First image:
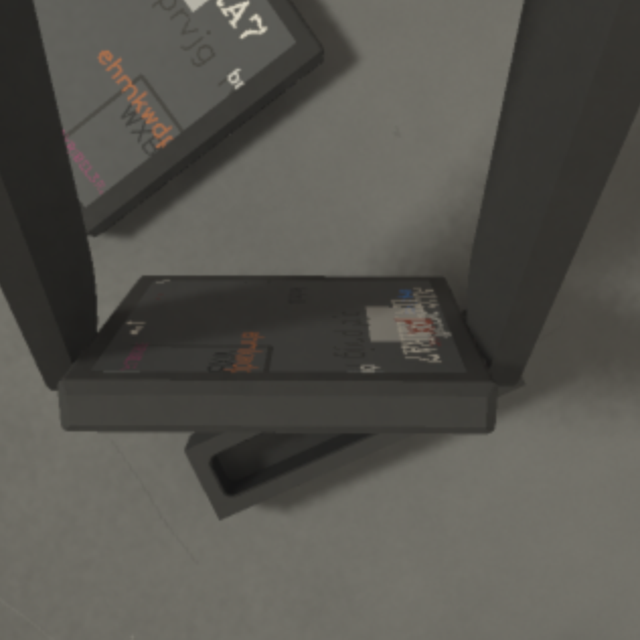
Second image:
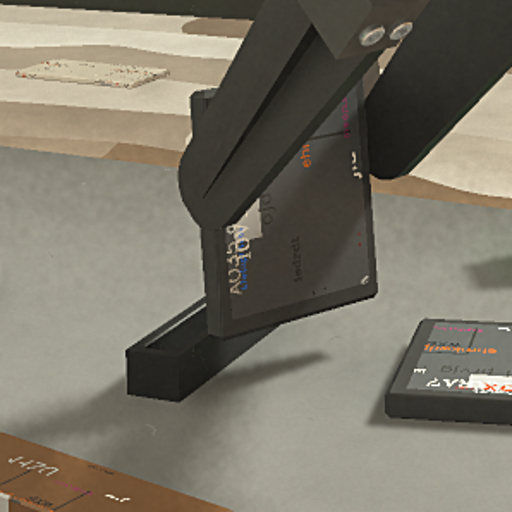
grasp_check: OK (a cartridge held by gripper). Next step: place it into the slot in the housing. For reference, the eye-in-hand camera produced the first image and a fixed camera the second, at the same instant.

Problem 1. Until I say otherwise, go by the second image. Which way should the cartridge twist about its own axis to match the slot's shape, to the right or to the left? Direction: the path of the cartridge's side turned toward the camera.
right

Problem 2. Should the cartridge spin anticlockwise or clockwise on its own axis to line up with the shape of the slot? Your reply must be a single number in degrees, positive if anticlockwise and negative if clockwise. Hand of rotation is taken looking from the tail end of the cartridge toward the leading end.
+25

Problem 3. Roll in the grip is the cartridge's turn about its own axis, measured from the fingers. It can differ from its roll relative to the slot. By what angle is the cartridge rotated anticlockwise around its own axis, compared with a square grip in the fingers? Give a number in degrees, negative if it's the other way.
0

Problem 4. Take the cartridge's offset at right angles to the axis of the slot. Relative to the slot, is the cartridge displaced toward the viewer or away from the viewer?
Toward the viewer

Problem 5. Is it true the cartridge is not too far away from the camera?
Yes

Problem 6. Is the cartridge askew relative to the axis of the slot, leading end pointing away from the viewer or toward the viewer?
toward

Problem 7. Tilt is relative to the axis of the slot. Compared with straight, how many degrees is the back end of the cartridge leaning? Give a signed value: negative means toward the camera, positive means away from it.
+6°
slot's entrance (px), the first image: (353, 418)
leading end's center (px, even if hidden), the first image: (292, 293)
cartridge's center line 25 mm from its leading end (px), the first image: (287, 330)
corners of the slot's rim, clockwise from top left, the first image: (207, 459), (484, 334), (502, 376), (227, 498)
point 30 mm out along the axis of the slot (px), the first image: (363, 463)
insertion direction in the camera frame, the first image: [0.00, -0.26, 0.97]
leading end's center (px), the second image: (296, 317)
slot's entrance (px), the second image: (208, 313)
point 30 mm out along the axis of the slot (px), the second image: (204, 203)
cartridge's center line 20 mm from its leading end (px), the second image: (290, 241)
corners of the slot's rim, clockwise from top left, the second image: (143, 347), (241, 279), (268, 283), (172, 351)
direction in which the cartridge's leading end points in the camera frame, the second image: [0.07, 0.99, 0.10]
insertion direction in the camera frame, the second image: [0.02, 0.98, 0.20]
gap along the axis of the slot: 1.9 mm
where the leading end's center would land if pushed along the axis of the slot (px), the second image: (296, 324)
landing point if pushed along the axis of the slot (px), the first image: (292, 291)
